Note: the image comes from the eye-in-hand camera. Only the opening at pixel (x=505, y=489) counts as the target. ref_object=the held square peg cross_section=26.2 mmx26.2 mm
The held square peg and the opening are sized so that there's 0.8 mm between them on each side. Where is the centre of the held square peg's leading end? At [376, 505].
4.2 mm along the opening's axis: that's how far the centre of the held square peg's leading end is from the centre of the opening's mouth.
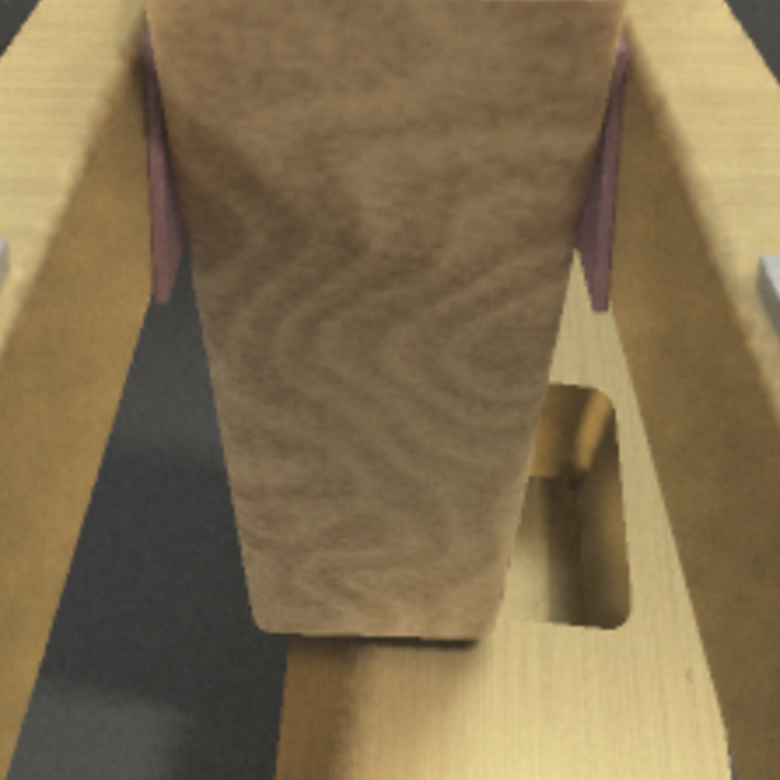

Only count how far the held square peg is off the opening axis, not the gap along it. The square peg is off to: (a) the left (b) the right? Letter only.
a
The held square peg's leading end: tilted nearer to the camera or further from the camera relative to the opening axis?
Further
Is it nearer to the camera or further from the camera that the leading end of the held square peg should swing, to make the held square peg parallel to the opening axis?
Nearer
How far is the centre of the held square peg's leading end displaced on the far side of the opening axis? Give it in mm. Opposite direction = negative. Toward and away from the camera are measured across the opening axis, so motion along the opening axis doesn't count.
-9
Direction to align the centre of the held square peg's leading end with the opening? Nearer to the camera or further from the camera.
Further
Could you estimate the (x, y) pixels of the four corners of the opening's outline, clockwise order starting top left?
[394, 366], [613, 389], [634, 632], [381, 605]
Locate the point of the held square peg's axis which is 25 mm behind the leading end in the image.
[378, 404]
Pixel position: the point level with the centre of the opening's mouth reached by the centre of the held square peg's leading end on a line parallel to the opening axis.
[373, 521]
